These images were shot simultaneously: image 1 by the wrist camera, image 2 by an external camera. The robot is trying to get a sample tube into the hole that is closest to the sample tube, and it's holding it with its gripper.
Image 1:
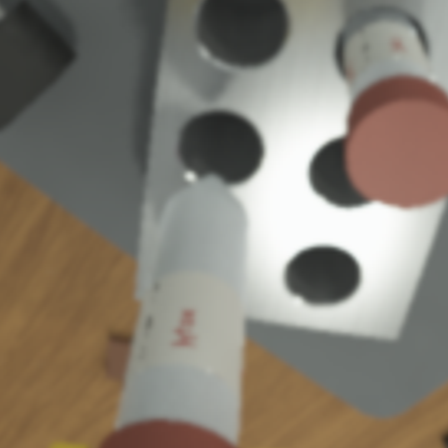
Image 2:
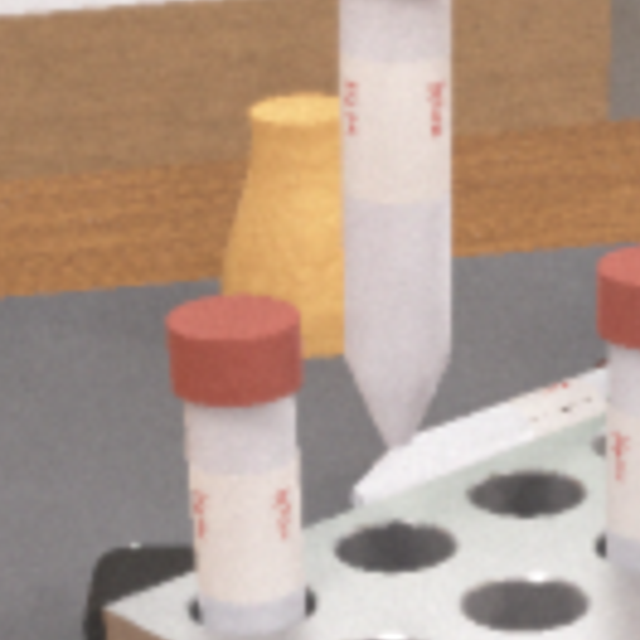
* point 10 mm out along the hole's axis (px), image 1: [216, 170]
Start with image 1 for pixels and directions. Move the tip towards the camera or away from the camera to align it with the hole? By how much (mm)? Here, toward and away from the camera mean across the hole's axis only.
2 mm away
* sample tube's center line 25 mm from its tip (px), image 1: [202, 244]
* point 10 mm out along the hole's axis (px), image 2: [393, 495]
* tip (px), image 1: [212, 183]
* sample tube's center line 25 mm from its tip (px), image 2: [397, 310]
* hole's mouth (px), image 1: [220, 150]
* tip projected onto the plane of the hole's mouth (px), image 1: [220, 144]
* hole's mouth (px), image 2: [395, 546]
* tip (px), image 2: [397, 443]
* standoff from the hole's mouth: 20 mm
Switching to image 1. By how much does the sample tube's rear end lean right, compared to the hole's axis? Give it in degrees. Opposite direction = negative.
1
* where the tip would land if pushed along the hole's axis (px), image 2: [401, 542]
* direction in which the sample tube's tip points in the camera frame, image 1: [-0.02, -0.52, 0.86]
